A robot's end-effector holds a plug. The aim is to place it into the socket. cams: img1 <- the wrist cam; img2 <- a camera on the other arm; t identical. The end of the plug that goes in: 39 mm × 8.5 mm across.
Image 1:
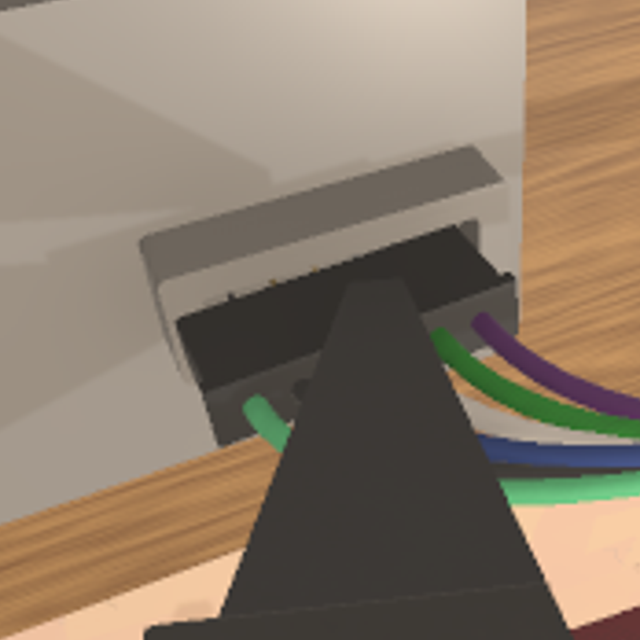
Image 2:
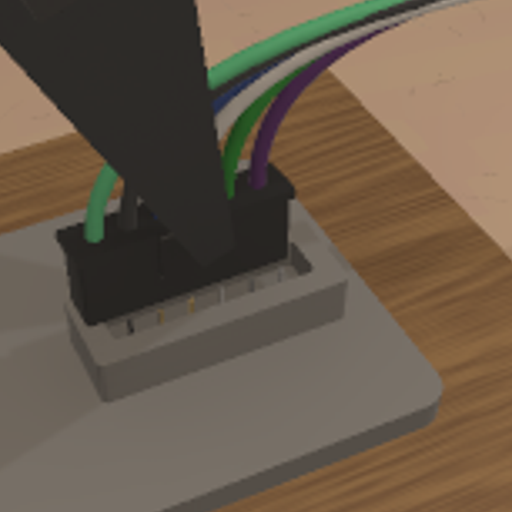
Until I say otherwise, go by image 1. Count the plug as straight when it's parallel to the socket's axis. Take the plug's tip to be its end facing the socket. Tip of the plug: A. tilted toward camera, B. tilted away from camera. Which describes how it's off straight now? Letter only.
B
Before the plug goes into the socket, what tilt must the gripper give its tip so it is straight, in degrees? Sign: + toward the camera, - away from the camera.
+2.7°
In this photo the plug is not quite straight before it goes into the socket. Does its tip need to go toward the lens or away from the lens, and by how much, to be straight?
Toward the lens, 2.7°
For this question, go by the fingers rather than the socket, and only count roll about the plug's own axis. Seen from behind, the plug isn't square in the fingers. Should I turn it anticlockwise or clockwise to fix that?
clockwise
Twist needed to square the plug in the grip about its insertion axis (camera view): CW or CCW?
CW
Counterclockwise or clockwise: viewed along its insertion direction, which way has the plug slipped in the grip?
It has slipped counterclockwise in the grip.
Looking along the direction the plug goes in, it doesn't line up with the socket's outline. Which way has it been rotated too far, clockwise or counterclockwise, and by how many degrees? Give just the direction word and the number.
counterclockwise 1.5
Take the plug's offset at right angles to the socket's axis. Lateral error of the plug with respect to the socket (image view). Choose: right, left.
Left
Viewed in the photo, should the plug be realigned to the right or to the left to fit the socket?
Right
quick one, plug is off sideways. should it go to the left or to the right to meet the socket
to the right
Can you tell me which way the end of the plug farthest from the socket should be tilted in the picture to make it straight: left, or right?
Left
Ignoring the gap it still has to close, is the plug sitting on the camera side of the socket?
Yes
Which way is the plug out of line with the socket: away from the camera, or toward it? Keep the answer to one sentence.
It is out of line toward the camera.
